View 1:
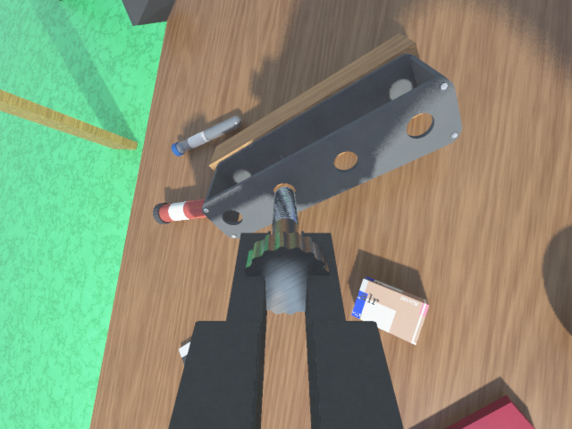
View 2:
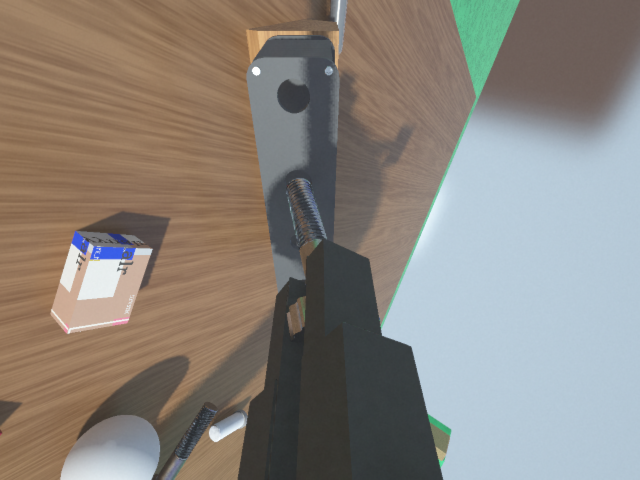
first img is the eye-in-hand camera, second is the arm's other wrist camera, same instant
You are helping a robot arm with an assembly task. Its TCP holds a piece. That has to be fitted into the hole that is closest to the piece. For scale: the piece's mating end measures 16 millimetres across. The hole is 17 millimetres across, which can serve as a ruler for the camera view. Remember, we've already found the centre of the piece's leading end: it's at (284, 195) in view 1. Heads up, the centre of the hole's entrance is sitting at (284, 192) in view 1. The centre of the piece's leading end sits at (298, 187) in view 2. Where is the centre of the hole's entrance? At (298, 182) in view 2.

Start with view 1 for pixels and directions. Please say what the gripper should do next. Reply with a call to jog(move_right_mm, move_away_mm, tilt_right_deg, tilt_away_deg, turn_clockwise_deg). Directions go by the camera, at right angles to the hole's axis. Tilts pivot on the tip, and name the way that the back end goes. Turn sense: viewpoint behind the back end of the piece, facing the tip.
jog(-0.4, 0.7, 0, 15, 0)
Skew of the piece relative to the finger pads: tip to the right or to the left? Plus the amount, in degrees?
0.6° left
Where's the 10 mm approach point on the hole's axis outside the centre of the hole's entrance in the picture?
(284, 200)
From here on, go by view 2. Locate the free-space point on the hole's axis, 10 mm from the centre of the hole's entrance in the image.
(297, 190)
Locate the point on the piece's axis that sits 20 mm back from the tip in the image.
(304, 210)
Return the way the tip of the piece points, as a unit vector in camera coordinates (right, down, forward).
[-0.21, -0.75, 0.63]
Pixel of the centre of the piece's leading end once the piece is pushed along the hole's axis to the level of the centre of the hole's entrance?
(299, 183)
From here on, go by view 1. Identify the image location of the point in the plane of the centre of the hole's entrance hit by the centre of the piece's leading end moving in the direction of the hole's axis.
(284, 191)
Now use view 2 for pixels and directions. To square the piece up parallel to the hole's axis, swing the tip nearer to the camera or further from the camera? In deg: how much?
6.6° further
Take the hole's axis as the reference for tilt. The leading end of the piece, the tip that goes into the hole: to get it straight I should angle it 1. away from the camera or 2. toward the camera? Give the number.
1
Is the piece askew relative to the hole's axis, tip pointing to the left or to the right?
Left
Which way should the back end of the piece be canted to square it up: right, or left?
It should be canted left.
